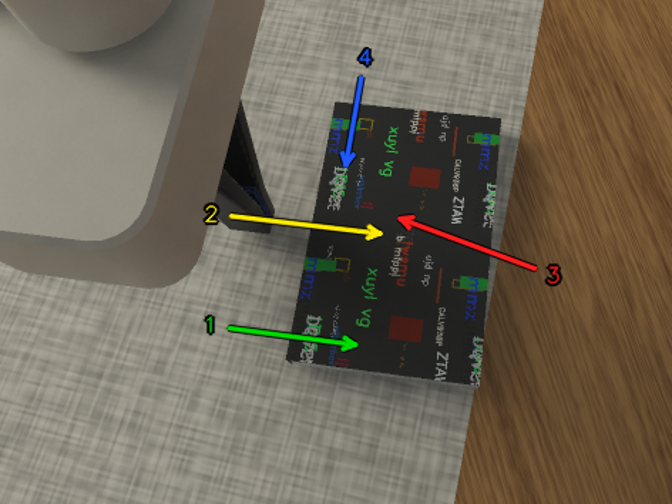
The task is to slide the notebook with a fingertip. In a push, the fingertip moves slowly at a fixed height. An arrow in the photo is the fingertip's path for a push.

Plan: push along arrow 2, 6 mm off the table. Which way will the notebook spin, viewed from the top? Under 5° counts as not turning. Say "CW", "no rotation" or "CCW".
no rotation
